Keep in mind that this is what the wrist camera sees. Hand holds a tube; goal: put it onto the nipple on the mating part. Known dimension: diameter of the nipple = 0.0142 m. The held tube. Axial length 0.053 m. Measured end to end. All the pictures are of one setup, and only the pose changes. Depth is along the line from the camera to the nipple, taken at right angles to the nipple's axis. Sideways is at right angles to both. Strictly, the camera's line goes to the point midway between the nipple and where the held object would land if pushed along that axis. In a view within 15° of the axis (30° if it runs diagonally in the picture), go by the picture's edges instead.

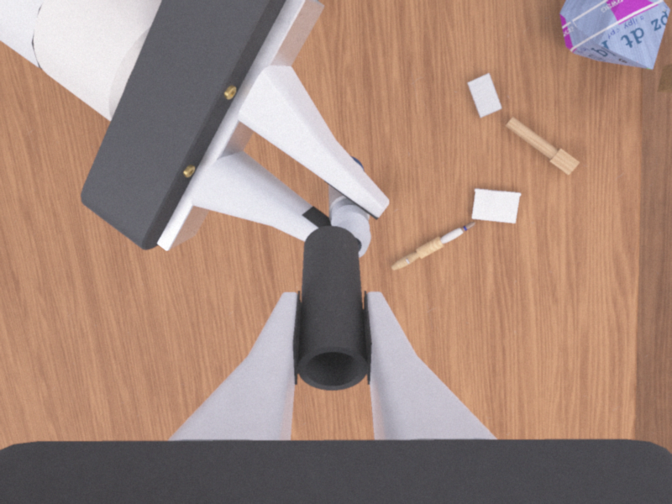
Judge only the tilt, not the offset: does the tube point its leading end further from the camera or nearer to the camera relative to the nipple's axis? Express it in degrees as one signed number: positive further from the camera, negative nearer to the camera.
-10
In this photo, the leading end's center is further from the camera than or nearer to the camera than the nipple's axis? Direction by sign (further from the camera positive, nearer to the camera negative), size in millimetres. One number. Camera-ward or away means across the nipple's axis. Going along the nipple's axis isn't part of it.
-0.7
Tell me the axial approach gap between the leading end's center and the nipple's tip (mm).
1.8 mm

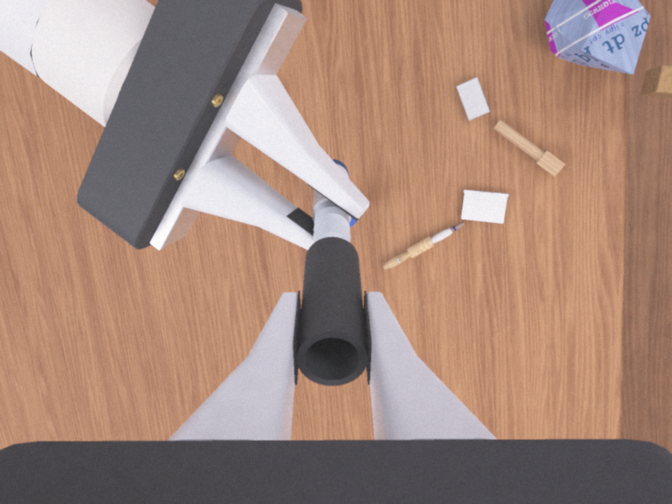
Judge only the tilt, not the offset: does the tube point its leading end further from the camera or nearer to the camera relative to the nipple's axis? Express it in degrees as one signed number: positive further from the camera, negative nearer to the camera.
0
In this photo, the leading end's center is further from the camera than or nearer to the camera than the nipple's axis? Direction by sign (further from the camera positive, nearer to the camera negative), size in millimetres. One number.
0.0
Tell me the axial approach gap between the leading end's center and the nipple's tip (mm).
10.9 mm

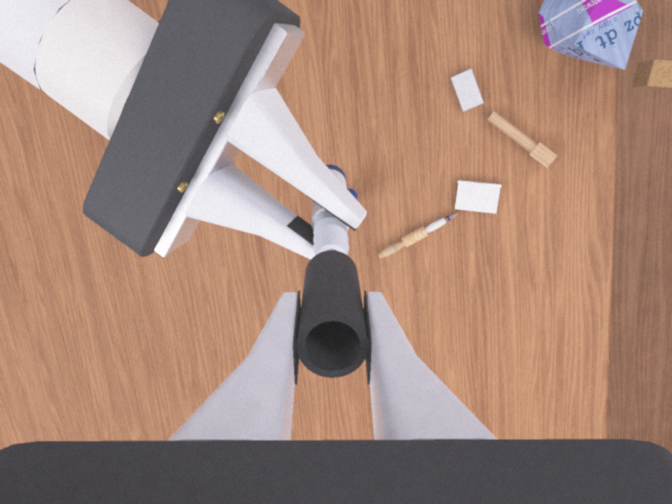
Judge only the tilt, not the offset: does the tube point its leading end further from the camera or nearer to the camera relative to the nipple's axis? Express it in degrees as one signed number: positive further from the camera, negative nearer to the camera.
+14
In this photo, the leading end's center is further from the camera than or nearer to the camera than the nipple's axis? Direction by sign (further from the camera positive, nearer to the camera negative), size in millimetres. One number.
-2.9
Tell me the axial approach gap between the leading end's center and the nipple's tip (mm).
16.8 mm

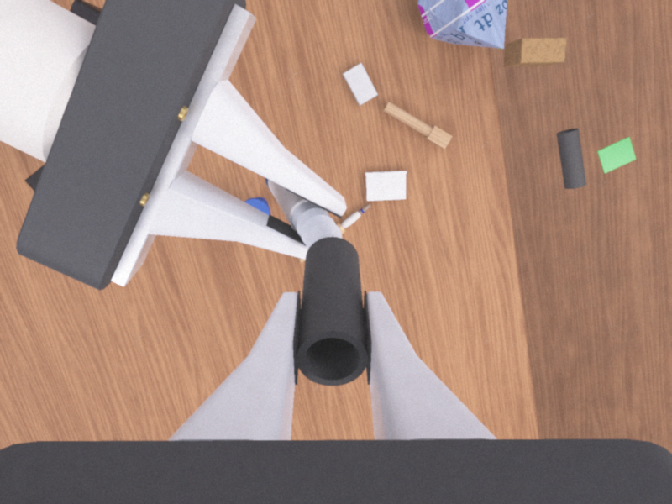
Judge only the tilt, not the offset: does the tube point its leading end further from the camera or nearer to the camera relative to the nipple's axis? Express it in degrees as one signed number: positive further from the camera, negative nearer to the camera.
+10
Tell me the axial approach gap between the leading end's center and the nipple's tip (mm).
8.2 mm

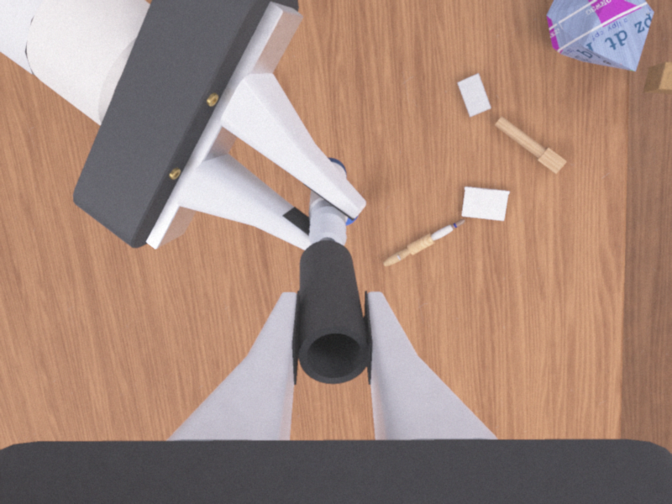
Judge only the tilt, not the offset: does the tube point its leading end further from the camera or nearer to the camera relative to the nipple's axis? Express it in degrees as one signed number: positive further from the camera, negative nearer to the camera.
+4
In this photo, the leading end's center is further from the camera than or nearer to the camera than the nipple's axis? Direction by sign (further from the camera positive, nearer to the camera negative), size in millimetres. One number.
+1.7
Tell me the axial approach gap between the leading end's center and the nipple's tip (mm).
10.3 mm

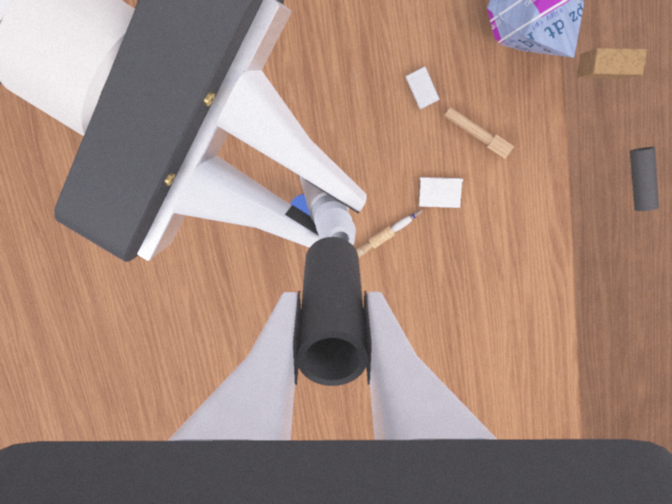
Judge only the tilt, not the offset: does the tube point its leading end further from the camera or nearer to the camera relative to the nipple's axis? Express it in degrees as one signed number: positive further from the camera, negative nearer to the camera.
+3
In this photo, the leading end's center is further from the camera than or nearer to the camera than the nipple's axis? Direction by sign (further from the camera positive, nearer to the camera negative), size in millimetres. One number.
+1.3
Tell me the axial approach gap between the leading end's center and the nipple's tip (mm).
9.4 mm

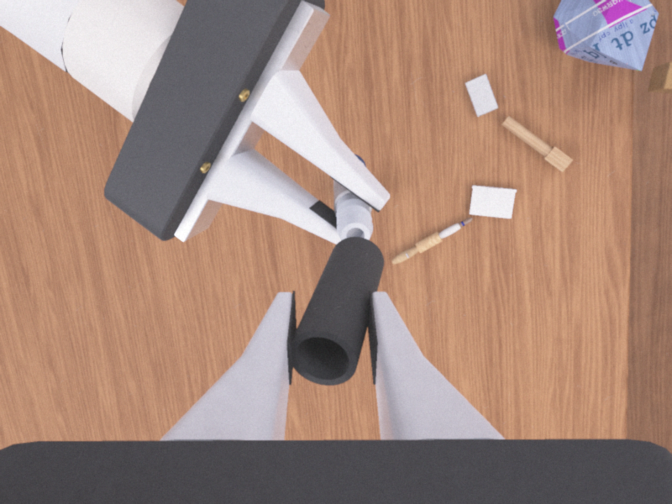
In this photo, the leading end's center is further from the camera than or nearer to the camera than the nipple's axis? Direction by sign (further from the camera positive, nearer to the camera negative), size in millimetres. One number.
0.0
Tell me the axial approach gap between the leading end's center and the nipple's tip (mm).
18.4 mm

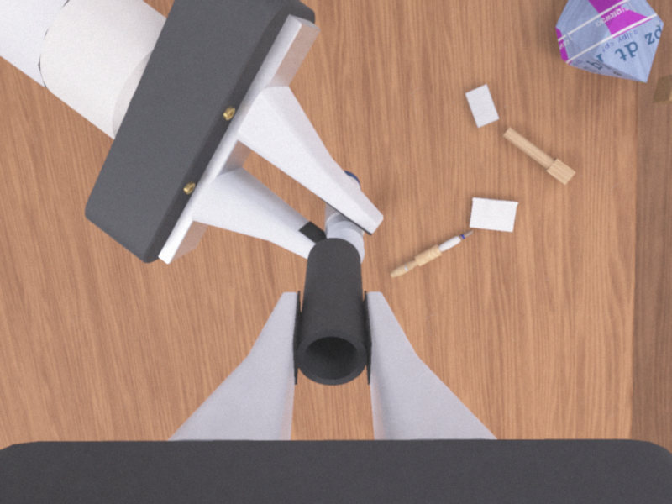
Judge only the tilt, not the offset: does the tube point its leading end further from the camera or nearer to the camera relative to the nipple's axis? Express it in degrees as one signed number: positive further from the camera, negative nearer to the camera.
+1
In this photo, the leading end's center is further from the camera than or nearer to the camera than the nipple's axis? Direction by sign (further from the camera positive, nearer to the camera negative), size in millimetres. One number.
-2.6
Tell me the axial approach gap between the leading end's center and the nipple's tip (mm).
4.0 mm
